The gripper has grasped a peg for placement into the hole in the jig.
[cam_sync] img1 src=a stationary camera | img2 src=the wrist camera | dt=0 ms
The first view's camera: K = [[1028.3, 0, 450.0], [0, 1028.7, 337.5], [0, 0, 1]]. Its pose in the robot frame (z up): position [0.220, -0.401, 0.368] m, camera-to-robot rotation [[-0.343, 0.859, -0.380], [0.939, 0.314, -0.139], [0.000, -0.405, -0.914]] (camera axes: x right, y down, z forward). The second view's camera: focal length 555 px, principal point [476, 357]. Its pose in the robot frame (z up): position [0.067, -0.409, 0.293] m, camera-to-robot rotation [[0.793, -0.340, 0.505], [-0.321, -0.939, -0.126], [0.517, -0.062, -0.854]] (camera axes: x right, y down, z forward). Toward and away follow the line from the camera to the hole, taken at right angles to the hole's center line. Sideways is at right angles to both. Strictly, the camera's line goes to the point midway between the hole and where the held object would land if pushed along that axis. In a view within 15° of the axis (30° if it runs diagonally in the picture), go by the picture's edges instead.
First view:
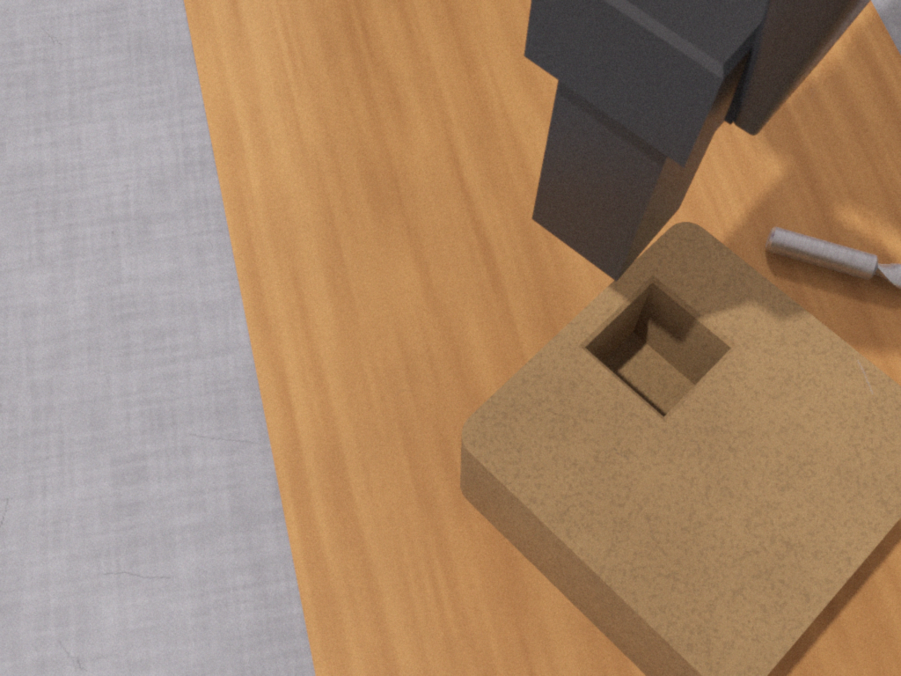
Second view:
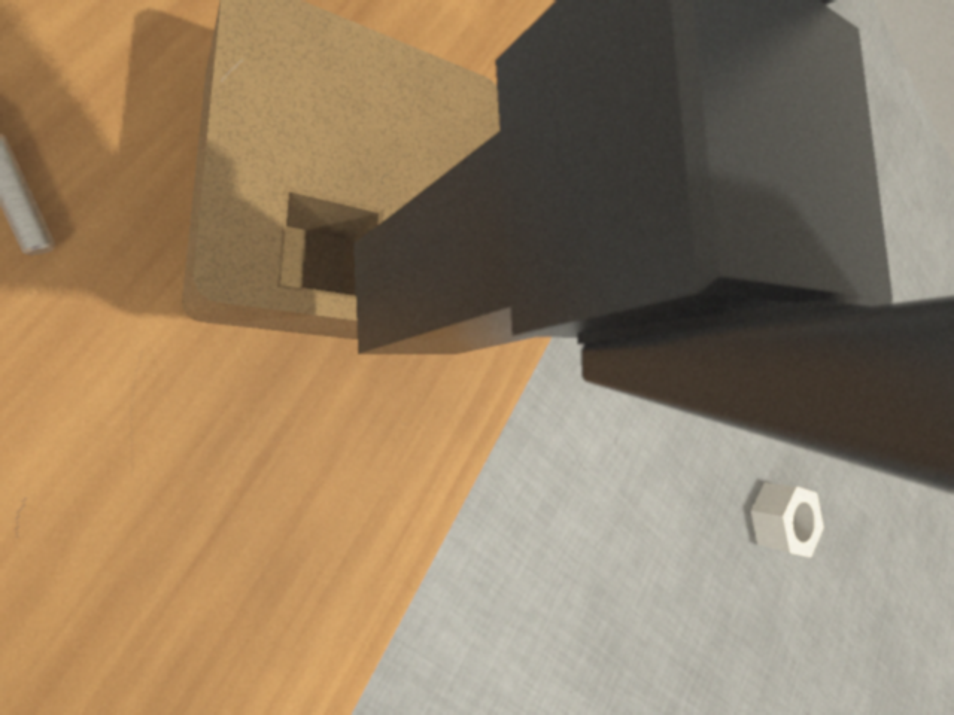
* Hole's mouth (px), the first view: [658, 346]
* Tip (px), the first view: [605, 213]
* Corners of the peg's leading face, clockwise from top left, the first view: [595, 149], [679, 208], [616, 281], [531, 219]
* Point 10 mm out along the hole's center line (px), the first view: [667, 327]
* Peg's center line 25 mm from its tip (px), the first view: [628, 144]
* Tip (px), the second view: [406, 301]
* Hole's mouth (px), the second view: [333, 246]
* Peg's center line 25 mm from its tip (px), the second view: [477, 270]
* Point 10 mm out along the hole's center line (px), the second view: [346, 236]
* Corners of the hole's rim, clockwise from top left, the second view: [289, 190], [380, 211], [374, 298], [281, 283]
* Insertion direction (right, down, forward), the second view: [-0.52, 0.06, 0.85]
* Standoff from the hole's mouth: 39 mm
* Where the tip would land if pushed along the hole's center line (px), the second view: [343, 324]
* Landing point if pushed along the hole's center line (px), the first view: [582, 301]
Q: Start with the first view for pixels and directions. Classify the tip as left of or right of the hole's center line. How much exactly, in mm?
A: 19 mm left
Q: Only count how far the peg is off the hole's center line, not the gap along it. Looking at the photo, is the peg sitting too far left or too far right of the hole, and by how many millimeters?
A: Too far left, 19 mm
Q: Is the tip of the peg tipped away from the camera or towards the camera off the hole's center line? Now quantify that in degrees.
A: 2 deg away
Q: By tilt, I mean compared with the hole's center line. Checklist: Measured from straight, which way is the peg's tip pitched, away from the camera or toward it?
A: The tip is pitched 2° away from the camera.
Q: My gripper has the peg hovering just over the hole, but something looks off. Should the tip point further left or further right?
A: Further right.
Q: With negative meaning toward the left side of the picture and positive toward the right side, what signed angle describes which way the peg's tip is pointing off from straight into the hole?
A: -2°
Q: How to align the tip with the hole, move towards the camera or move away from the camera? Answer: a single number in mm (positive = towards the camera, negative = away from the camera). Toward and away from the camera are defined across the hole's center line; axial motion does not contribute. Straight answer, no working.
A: 4
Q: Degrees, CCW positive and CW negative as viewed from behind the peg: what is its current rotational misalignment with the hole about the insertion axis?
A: 5°
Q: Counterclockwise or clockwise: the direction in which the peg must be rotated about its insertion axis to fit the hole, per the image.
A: clockwise
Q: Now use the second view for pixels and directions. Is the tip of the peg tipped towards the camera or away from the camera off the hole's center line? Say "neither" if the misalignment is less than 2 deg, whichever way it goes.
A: Towards
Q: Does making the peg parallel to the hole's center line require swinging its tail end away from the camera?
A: No
